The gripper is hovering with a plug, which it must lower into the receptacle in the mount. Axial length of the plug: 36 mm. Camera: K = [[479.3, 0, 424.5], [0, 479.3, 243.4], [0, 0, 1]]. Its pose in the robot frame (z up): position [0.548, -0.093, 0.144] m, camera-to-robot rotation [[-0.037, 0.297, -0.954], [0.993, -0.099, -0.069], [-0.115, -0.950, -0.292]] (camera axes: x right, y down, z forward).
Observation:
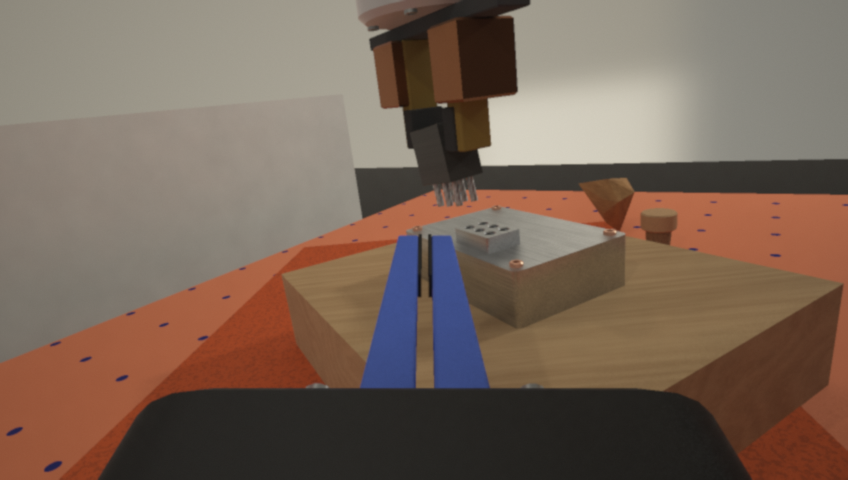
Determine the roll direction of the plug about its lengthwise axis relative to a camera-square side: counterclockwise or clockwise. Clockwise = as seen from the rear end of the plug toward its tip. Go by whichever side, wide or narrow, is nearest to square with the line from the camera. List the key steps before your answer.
Across its tip, its midline runs from [448, 206] to [466, 200]
Square to the camera, that would run from [446, 206] to [468, 200]
So it's rolled about 31° counterclockwise
Answer: counterclockwise

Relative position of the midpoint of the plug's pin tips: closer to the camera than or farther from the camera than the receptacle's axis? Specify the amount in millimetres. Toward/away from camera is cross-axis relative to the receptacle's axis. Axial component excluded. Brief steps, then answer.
Tip at [457, 203], receptacle at [486, 228]
Gap along the axis ≈ 14.6 mm
Pushed straight in, it lands at [460, 234]
Its miss has a component of 4.0 px closer to the camera
Scale that way ≈ 0.59 px/mm
Offset = 4.0 / 0.59 = 6.8 mm
Answer: 6.8 mm closer

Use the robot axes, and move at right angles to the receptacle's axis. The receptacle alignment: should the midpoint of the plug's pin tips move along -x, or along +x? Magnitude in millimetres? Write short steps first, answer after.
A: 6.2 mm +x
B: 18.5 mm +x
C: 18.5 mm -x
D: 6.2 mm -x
Move right ≈ 12.1 mm, along [0.04, 1.00, 0.00]
Move farther from the camera ≈ 6.7 mm, along [-1.00, 0.04, 0.00]
x: 12.1 × 0.04 + 6.7 × -1.0 = -6.2 mm
Answer: D

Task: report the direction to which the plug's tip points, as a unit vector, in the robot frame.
[0.10, 0.13, -0.99]

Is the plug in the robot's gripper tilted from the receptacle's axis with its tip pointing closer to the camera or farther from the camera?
closer

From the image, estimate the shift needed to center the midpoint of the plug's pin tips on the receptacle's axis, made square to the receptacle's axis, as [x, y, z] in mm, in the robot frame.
[-6.3, 12.3, 0.0]

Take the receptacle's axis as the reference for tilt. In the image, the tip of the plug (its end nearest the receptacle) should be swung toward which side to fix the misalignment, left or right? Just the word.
left
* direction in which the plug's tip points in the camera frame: [0.24, 0.95, 0.19]
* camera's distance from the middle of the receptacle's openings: 22.8 cm
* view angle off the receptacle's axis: 74°
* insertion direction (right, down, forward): [0.11, 0.95, 0.29]
